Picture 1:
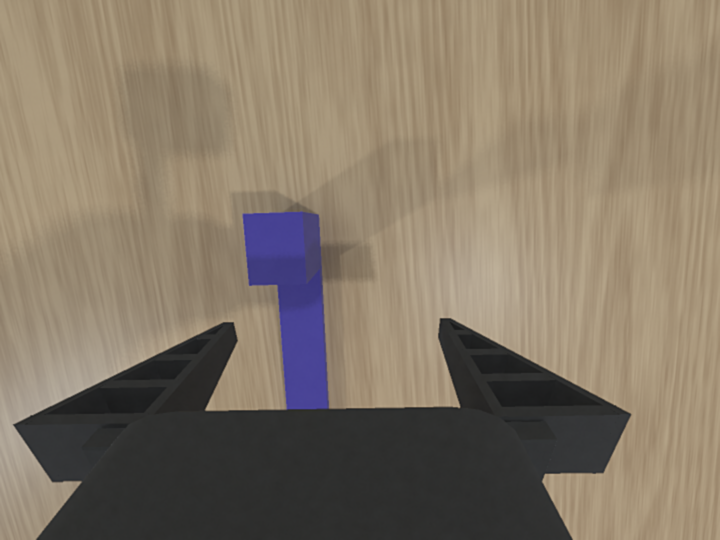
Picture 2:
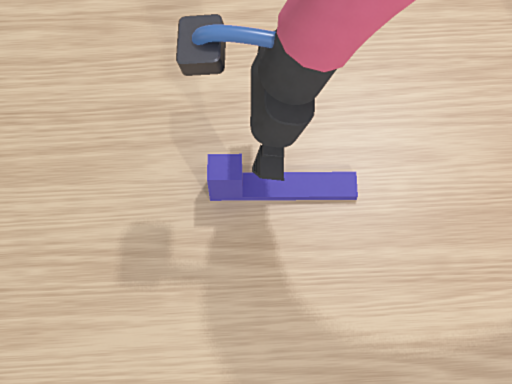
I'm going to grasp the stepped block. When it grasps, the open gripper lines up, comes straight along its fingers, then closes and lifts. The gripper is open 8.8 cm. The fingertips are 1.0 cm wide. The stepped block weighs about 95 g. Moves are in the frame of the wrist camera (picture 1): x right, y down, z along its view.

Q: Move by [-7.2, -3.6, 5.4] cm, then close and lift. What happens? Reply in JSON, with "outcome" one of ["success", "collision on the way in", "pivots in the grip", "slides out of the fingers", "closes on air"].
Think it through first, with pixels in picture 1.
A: Open fingertips: [153, 255] and [298, 252]
Their height above the table: 2.9 cm
Way in: a finger hits the stepped block at [286, 284].
Answer: {"outcome": "collision on the way in"}
